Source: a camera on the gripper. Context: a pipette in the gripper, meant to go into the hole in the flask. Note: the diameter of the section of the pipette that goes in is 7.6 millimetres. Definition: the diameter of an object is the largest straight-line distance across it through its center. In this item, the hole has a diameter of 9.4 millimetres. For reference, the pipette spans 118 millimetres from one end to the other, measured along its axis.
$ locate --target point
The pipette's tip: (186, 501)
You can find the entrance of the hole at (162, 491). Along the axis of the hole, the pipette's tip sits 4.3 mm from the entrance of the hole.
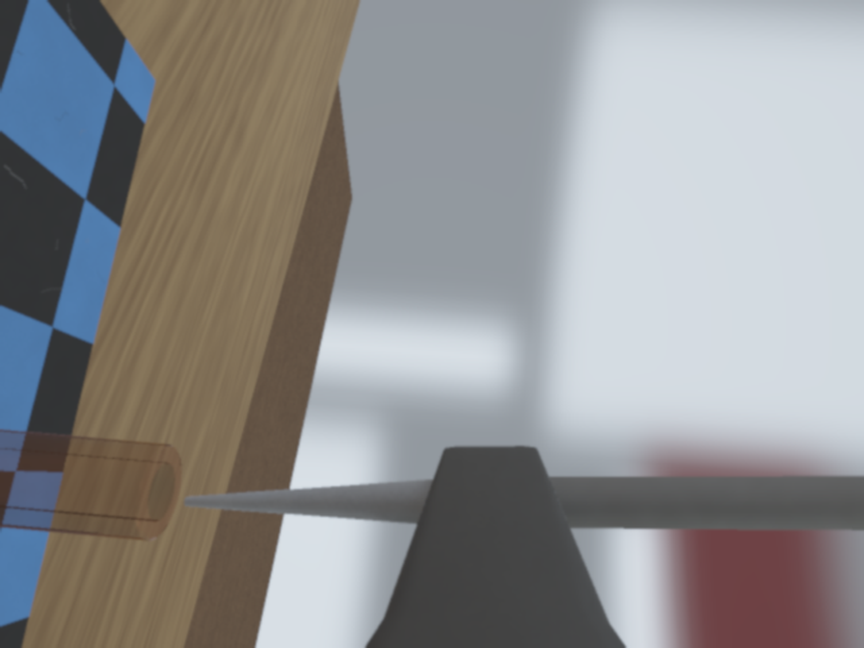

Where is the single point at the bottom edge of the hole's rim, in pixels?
(155, 521)

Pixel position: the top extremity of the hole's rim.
(168, 462)

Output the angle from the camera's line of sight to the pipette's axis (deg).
63°

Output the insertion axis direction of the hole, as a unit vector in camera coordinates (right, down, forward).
[-1.00, -0.08, 0.03]

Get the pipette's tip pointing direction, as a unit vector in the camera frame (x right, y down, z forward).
[-1.00, 0.02, 0.09]

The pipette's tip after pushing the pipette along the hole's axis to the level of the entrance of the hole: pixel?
(160, 499)

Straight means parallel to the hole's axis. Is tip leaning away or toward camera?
away

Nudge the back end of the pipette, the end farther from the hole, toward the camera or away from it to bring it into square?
Away from it
